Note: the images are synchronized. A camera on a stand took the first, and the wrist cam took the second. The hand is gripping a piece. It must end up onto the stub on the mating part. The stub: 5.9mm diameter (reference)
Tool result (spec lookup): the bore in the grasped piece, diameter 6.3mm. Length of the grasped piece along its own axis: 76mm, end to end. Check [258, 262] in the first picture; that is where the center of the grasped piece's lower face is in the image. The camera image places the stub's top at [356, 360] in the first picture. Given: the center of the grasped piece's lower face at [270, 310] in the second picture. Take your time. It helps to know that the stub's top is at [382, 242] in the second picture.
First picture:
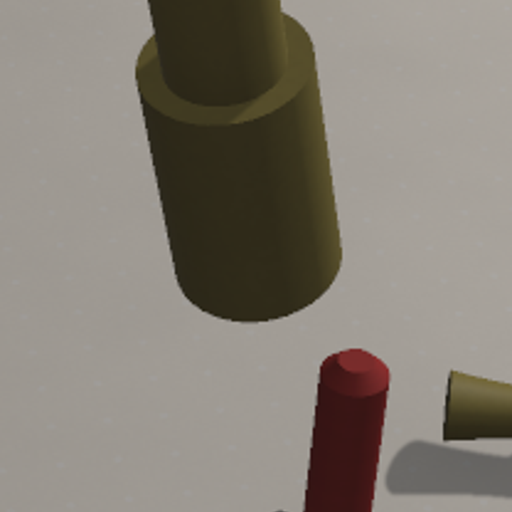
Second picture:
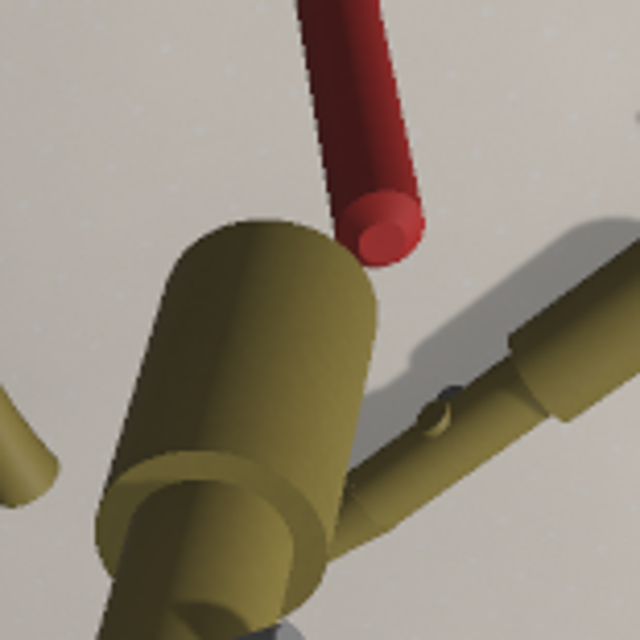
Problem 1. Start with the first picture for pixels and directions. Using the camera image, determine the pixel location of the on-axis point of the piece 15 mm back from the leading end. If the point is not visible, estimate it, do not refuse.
[235, 126]
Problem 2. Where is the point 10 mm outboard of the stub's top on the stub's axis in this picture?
[368, 266]
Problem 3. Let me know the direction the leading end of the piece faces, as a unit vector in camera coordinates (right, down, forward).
[0.08, 0.71, 0.70]
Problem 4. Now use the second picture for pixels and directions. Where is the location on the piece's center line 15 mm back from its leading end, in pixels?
[229, 468]
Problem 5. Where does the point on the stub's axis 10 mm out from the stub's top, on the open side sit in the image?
[400, 336]
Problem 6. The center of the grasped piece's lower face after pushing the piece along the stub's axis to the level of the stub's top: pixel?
[255, 202]
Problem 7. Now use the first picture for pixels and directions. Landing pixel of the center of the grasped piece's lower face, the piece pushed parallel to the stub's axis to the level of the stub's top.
[248, 371]
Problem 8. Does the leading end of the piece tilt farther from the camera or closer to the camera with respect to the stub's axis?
farther
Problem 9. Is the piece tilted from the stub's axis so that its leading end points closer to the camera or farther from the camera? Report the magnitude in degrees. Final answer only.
9° farther
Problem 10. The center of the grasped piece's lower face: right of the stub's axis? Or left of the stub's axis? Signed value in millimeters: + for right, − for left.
-8.8
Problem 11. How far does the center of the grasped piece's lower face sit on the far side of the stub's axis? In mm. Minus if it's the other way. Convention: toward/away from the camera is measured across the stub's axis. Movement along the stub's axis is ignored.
-2.9
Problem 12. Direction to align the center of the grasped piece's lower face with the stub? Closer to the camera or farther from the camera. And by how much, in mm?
2.9 mm farther
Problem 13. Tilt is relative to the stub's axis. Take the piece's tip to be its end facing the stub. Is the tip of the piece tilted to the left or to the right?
The tip is tilted to the right.
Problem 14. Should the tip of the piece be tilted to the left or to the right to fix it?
The tip should be tilted to the left.
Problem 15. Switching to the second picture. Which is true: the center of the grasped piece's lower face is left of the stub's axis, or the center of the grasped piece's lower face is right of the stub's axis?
left
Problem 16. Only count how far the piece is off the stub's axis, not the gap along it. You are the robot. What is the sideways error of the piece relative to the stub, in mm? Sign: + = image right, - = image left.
-7.6 mm
